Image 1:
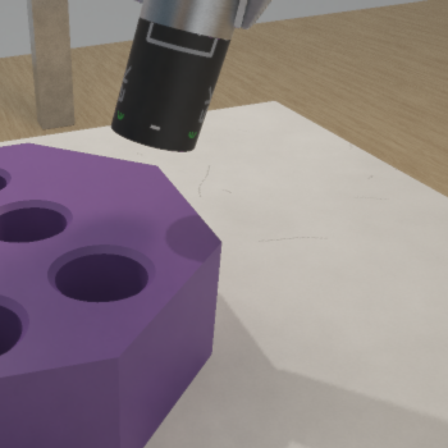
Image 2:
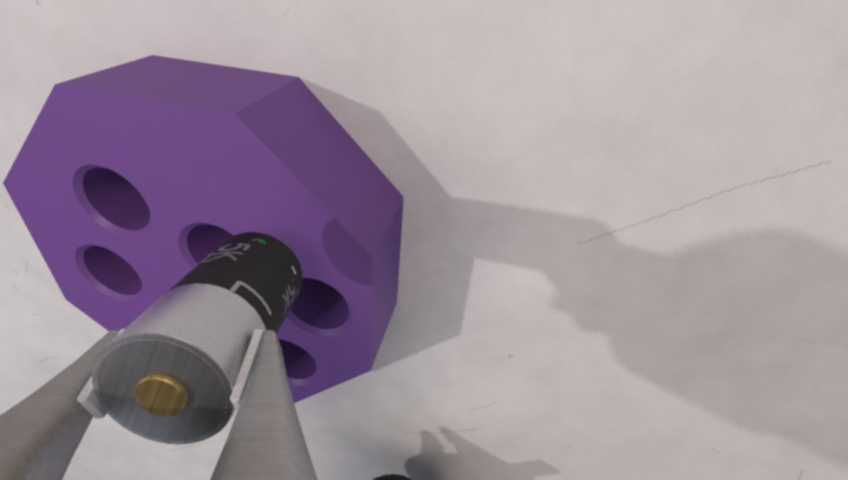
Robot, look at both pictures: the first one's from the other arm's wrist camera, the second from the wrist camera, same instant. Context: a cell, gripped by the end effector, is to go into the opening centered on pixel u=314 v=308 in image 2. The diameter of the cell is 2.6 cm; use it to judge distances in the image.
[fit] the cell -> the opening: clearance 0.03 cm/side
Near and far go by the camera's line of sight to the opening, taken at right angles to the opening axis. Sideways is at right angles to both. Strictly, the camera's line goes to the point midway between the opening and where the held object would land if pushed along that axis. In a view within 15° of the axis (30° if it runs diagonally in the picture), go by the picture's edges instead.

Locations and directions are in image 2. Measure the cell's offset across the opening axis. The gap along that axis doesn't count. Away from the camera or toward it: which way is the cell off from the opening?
toward

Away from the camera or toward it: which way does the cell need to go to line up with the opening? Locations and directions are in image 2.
away

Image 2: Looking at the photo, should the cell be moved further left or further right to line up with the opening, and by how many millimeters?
Further right, 21.7 mm

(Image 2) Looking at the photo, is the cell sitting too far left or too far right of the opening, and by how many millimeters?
Too far left, 21.7 mm

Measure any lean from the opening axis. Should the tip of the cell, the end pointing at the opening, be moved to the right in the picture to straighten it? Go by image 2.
Yes

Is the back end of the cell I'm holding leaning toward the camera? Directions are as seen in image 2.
Yes.

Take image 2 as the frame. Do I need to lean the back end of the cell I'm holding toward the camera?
No.

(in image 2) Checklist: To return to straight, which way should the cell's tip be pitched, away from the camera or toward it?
The tip should be pitched 17° toward the camera.
